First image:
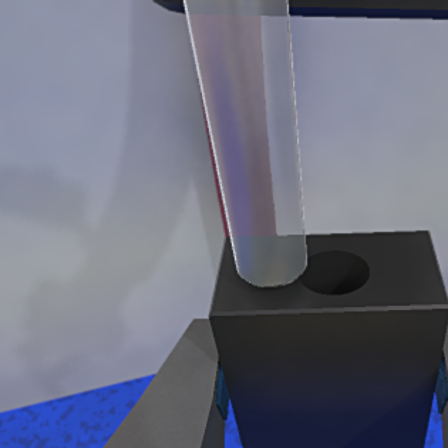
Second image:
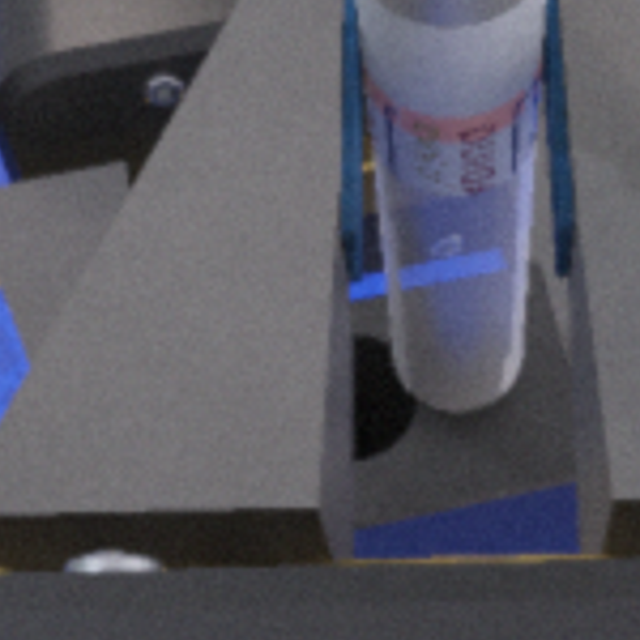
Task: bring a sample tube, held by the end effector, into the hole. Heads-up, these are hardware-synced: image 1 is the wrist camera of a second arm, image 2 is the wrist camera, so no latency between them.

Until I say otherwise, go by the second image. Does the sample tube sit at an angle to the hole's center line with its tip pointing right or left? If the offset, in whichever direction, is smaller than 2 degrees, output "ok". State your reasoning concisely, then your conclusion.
Tip at (457, 353)
50 mm back along its center line: (452, 100)
If it were straight, that would be at (451, 107)
The difference has a component of 2.6 px right
At about 12.41 px/mm, that's 2.6 / 12.41 = 0.2 mm
Its tail end leans asin(0.2 / 50) = 0° that way
=> ok

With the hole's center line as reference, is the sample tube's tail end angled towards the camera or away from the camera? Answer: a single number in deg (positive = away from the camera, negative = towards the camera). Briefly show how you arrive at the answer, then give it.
Tip at (457, 353)
50 mm back along its center line: (452, 100)
If it were straight, that would be at (451, 107)
The difference has a component of 6.4 px away from the camera
At about 10.58 px/mm, that's 6.4 / 10.58 = 0.6 mm
Its tail end leans asin(0.6 / 50) = 1° that way, so its tip points towards the camera
=> 1

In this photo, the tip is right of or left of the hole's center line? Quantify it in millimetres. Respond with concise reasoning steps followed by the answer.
Tip at (457, 353), hole at (351, 396)
Gap along the axis ≈ 2.6 mm
Pushed straight in, it lands at (457, 363)
Its miss has a component of 109.5 px right
Scale that way ≈ 9.29 px/mm
Offset = 109.5 / 9.29 = 11.8 mm
=> Right, 11.8 mm

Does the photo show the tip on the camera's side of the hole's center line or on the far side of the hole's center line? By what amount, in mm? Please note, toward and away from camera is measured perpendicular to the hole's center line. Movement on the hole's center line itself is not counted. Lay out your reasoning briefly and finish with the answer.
The second image: tip at (457, 353), hole at (351, 396)
The first image: tip at (272, 267), hole at (334, 271)
Let g be the gap along the axis, d the offset away from the second image's camera, and s the offset to the right in the second image
s ≈ 11.8 mm
In the second image it looks 2.2 mm out along the axis: 0.37 g + 0.92 d - 0.09 s = 2.2
In the first image it looks 1.2 mm out along the axis: 0.79 g - 0.61 d + 0.06 s = 1.2
Solving: g = 2.6 mm, d = 2.5 mm
=> Far side, 2.5 mm

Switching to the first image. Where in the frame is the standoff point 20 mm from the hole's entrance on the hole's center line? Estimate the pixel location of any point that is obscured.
(332, 179)

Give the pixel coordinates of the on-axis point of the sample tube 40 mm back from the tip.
(241, 38)

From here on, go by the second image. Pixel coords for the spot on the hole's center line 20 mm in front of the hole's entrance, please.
(337, 319)

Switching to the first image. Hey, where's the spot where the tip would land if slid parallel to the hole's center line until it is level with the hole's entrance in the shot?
(273, 277)
